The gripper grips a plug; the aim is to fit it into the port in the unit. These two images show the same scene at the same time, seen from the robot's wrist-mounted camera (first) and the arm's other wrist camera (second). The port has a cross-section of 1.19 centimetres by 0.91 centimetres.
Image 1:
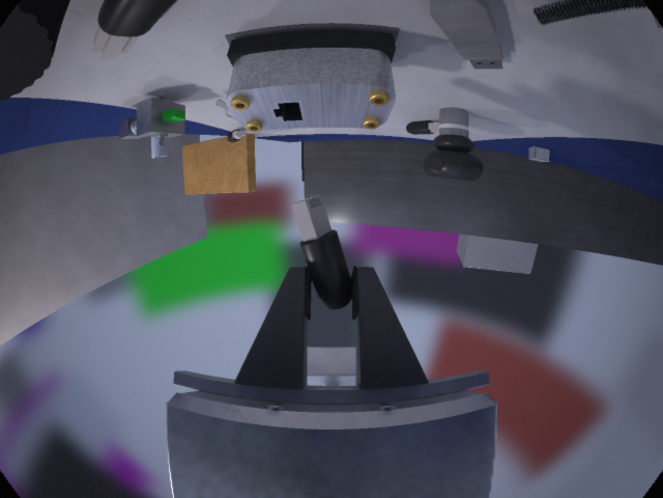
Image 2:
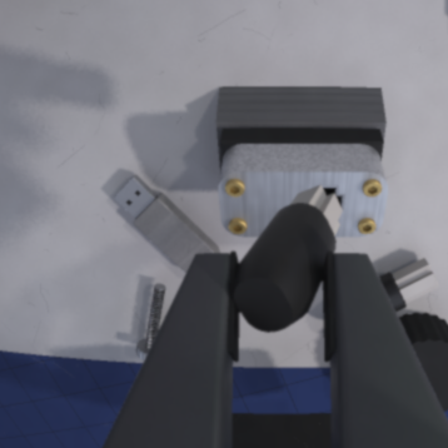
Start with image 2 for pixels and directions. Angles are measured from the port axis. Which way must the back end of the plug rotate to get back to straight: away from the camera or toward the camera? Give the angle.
Away from the camera, 18°

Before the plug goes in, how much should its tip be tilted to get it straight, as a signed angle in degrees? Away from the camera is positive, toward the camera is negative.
-18°

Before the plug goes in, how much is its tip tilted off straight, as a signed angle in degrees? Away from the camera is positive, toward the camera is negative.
+18°

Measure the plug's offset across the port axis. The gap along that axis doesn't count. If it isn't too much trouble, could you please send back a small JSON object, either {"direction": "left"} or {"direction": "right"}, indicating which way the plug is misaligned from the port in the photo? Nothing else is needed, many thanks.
{"direction": "left"}

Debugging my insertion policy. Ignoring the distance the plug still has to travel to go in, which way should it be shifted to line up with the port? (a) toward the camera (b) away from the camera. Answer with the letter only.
b

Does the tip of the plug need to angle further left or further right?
Further left

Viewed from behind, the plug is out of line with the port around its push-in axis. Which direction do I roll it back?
Clockwise

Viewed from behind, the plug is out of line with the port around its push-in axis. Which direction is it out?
Counterclockwise
